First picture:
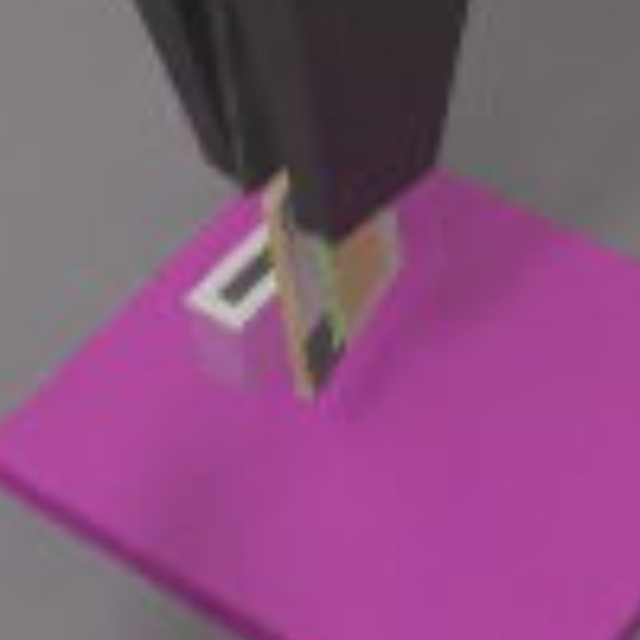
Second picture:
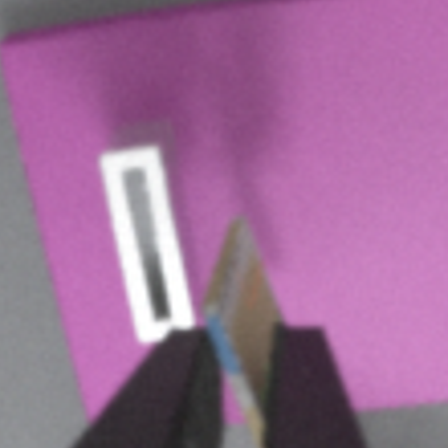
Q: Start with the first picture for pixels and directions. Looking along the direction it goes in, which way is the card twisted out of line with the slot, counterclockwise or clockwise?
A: It's twisted 11° counterclockwise out of line.

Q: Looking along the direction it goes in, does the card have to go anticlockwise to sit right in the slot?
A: No

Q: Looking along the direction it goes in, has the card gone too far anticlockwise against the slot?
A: Yes

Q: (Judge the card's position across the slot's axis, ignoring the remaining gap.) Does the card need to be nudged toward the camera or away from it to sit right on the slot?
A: Away from it

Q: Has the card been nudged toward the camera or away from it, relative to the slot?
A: Toward it

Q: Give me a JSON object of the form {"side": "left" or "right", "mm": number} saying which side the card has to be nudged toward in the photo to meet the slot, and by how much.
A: {"side": "left", "mm": 6}

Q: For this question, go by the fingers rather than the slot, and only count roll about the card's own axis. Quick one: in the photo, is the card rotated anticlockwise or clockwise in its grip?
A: It's rotated anticlockwise in its grip.
